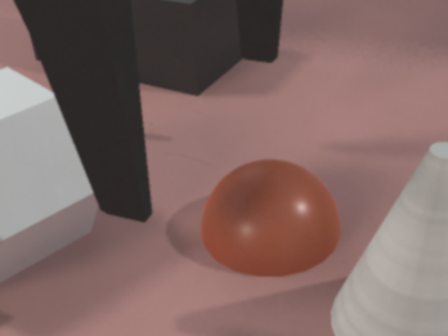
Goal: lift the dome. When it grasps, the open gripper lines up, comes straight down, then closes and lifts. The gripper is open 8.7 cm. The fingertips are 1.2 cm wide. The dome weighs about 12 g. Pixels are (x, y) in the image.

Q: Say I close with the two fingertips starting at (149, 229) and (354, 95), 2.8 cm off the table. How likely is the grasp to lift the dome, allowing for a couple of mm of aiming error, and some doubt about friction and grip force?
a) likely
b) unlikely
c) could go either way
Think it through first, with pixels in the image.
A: Way in: clear.
Between the pads: nothing. They close 0.7 cm short of it.
Answer: b
